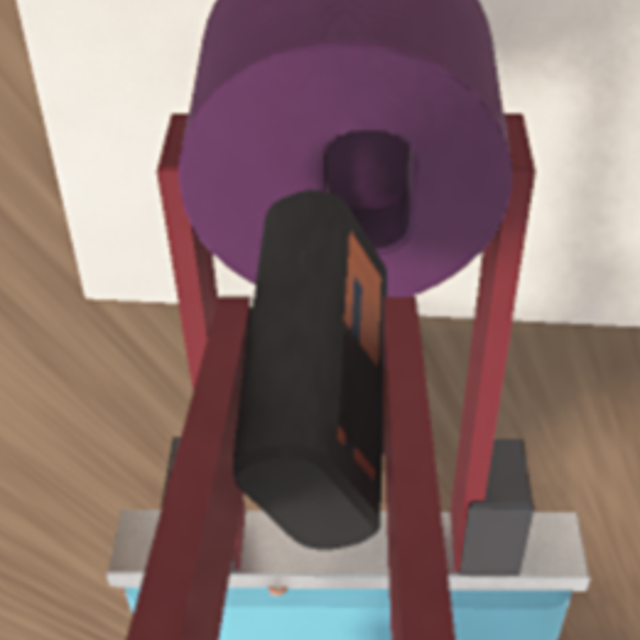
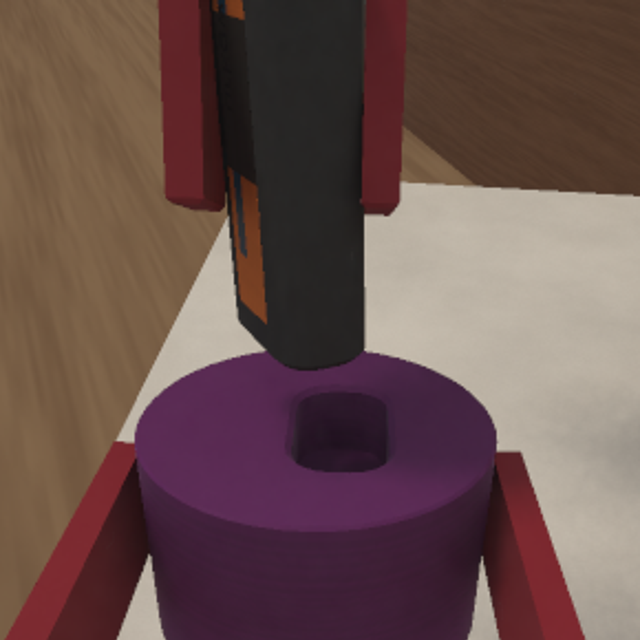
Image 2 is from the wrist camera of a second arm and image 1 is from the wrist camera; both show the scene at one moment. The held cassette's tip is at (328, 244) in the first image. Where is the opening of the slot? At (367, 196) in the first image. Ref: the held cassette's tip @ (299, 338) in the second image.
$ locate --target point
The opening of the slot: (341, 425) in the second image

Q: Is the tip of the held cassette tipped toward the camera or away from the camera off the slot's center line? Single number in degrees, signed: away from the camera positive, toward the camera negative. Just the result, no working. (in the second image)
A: 0
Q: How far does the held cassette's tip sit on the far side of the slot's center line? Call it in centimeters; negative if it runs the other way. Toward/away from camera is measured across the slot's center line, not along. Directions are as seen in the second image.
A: +0.17
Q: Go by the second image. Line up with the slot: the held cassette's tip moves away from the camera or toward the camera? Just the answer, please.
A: Toward
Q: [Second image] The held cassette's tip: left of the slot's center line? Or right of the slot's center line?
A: Left
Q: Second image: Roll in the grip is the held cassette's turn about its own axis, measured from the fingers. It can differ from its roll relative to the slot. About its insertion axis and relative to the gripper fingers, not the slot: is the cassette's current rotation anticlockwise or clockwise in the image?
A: anticlockwise
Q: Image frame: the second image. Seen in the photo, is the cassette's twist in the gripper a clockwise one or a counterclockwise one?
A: It's a counterclockwise twist.
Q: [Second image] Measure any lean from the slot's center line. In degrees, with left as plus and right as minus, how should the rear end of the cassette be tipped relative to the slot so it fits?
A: -2°
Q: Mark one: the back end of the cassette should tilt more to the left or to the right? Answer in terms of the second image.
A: right
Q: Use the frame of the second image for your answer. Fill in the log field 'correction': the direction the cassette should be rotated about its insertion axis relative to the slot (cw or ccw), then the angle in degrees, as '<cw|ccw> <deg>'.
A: cw 26
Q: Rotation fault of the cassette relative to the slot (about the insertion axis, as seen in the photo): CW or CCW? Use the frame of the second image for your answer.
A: CCW
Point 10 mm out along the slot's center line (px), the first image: (368, 240)
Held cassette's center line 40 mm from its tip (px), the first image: (309, 469)
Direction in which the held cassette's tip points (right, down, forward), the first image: [0.05, -0.78, 0.62]
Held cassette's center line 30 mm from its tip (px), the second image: (287, 97)
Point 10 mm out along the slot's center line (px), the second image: (342, 361)
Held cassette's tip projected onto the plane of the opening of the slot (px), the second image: (301, 419)
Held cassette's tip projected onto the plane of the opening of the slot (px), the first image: (329, 189)
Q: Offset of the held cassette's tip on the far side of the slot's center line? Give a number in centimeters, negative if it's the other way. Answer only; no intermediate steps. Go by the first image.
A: -0.14
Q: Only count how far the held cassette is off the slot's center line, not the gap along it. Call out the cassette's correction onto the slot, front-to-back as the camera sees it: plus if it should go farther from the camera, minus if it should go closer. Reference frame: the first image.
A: +1.4 mm
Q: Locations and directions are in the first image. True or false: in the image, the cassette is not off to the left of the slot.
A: False
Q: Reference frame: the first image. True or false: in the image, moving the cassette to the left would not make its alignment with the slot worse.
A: False
